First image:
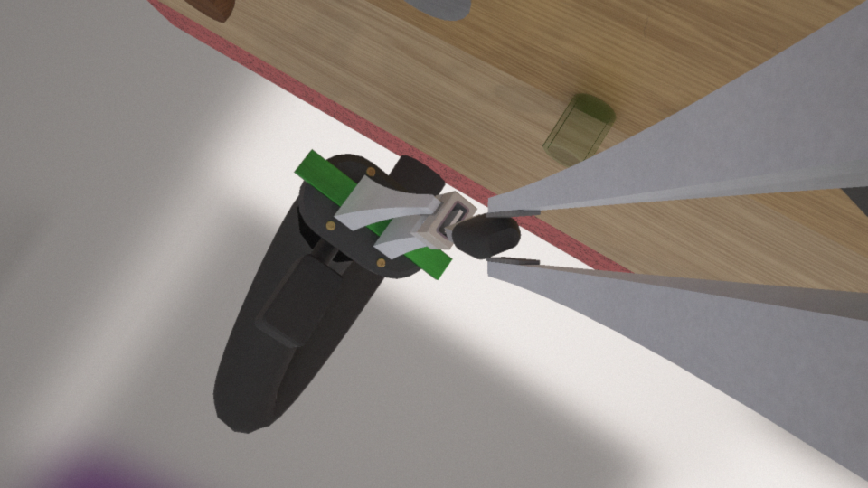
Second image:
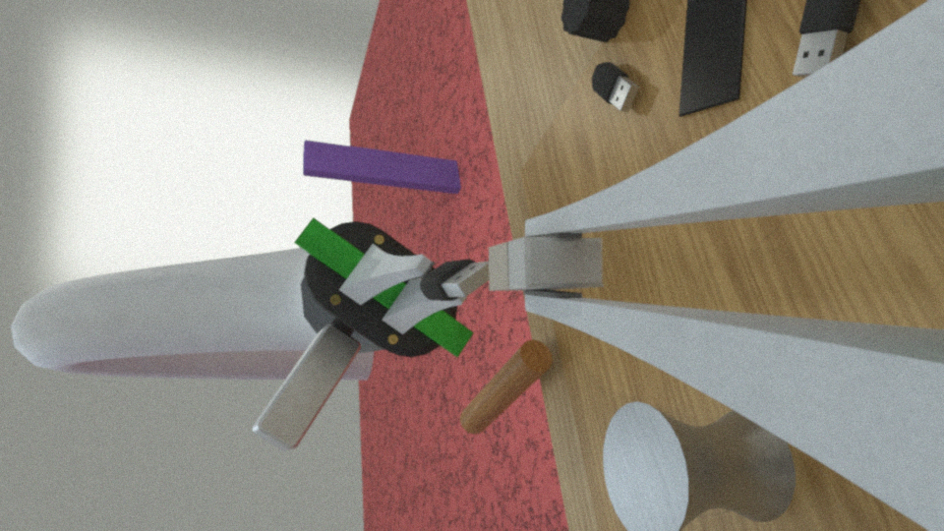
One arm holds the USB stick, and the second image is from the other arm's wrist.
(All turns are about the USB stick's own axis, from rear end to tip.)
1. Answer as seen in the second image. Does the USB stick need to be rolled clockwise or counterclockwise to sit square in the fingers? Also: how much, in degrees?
21 degrees counterclockwise
